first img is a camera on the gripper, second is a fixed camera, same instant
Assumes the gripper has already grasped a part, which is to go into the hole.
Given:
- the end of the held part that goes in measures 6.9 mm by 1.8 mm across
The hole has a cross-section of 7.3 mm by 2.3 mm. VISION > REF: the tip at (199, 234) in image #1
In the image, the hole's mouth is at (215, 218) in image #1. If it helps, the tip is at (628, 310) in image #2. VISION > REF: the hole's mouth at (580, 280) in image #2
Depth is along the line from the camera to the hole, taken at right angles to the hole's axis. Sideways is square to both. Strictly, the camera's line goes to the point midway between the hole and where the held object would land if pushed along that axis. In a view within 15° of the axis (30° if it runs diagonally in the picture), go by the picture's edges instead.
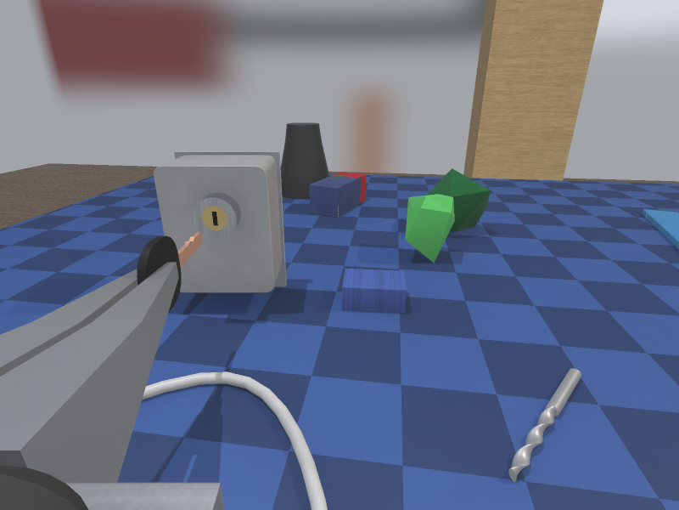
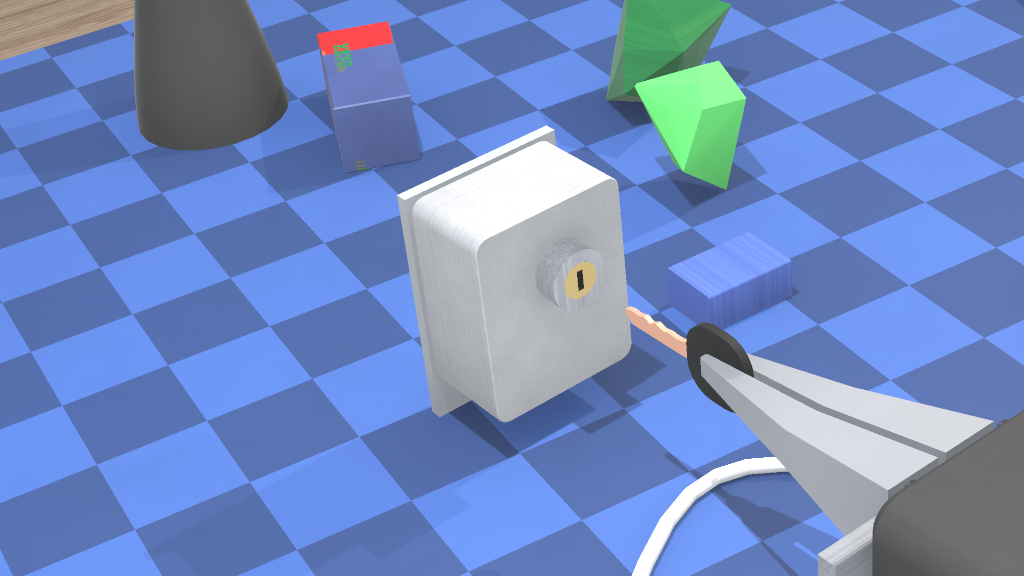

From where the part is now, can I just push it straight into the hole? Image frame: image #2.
Yes. It's lined up and straight, so guide it straight in.
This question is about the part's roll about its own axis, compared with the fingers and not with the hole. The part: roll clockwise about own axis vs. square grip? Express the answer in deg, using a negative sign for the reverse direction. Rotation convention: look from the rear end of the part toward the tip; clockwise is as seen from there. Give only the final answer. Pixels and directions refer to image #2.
0.0
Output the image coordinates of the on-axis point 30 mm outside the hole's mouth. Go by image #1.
(195, 239)
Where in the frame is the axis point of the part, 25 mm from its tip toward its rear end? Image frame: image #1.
(179, 257)
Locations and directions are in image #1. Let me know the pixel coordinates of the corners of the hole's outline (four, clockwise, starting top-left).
(211, 211), (216, 211), (218, 225), (213, 225)
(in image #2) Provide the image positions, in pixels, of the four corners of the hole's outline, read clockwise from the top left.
(576, 272), (582, 269), (584, 288), (578, 291)
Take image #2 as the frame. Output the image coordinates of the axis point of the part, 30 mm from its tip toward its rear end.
(693, 350)
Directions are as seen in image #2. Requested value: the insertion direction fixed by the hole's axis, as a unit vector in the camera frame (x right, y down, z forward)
[-0.60, -0.39, 0.70]
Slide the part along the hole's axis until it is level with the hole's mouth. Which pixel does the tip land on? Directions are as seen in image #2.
(580, 280)
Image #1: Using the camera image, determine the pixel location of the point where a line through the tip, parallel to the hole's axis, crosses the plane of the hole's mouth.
(215, 218)
